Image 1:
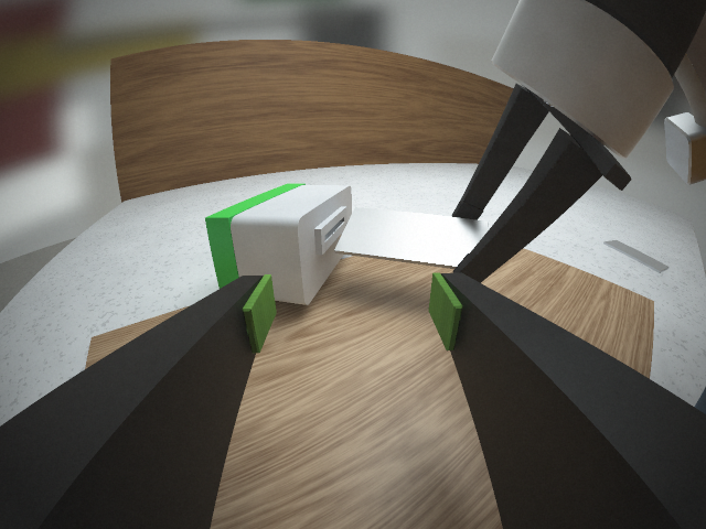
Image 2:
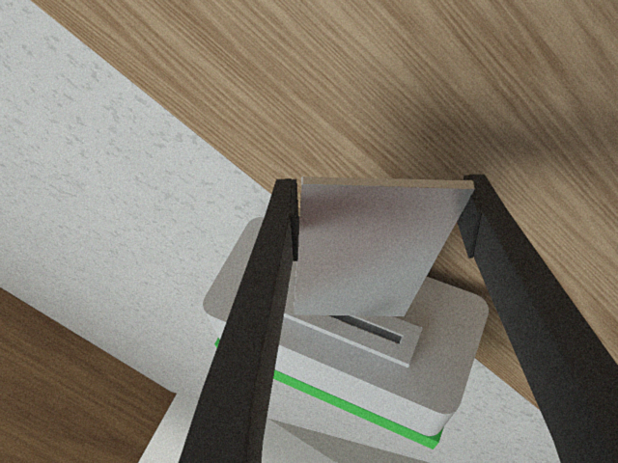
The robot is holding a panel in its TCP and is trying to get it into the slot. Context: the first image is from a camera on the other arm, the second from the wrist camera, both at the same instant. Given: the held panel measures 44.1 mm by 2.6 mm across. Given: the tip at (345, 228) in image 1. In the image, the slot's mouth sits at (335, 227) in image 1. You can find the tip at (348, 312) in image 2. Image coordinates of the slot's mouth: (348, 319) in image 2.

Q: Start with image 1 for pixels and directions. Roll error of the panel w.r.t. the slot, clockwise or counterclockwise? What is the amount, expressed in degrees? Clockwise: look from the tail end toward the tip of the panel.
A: 24° counterclockwise
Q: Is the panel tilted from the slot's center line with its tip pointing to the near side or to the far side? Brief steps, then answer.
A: If it were straight, the panel would be seen about 75° from end-on
It's seen about 70° from end-on
Its tail end leans 75 - 70 = 5° to the near side, so its tip points to the far side
Final answer: Far side
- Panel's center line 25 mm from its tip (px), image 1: (381, 232)
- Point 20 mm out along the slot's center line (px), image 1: (364, 229)
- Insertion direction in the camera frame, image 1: [-0.97, -0.09, 0.22]
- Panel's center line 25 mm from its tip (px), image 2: (356, 288)
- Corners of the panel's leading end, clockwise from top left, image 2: (293, 308), (403, 310), (403, 316), (293, 314)
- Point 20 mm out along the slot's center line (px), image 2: (349, 299)
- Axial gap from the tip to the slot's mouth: 6.8 mm
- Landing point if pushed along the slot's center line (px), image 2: (348, 318)
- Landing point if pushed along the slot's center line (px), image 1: (335, 228)
